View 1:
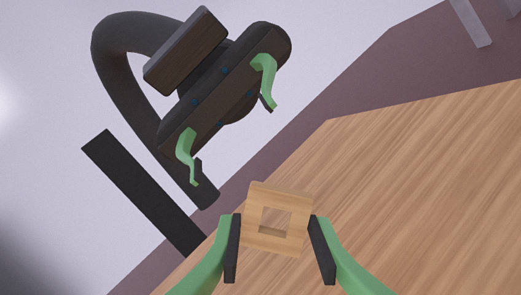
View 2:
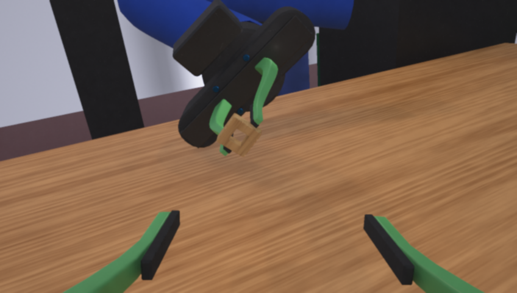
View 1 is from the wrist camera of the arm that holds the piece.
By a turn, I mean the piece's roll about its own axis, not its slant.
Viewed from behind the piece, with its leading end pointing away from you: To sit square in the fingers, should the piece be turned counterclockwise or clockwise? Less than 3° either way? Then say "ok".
counterclockwise
